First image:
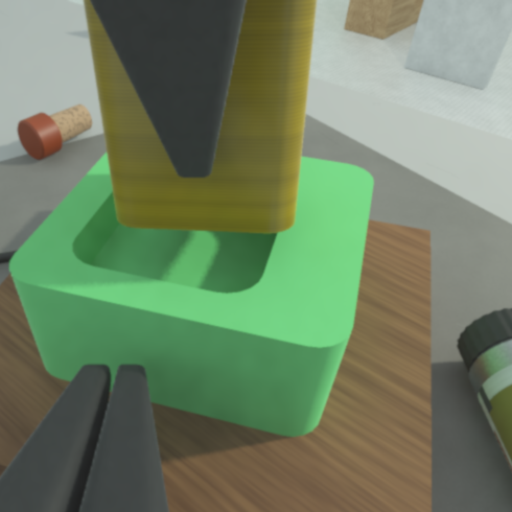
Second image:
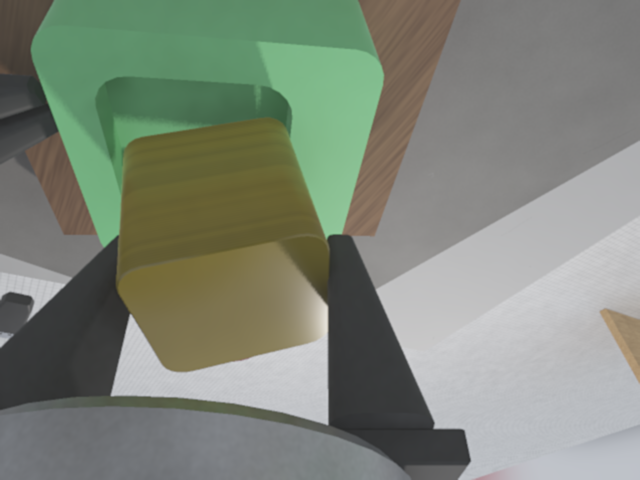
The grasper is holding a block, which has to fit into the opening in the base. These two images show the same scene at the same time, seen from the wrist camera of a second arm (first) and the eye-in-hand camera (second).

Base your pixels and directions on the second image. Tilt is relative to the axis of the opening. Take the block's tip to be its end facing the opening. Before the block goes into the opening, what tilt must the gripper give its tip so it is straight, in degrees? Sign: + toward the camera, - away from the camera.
+6°

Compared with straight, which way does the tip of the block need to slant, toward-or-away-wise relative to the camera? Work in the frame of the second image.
Toward the camera

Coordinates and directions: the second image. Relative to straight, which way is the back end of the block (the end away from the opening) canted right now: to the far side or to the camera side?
Camera side

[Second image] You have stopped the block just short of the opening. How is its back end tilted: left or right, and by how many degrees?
Right, 7°

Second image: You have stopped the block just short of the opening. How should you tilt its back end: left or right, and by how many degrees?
Left, 7°

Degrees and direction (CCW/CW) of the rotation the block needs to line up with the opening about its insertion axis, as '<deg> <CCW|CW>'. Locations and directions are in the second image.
9 CW

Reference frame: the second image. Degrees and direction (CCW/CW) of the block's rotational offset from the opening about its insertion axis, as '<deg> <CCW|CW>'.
9 CCW

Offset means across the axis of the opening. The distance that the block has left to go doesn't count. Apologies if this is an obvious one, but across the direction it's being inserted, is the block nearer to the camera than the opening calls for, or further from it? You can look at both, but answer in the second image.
further

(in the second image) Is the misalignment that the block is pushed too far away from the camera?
Yes

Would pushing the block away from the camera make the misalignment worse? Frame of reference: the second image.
Yes

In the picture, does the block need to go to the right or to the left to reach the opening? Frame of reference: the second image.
It needs to go to the left.
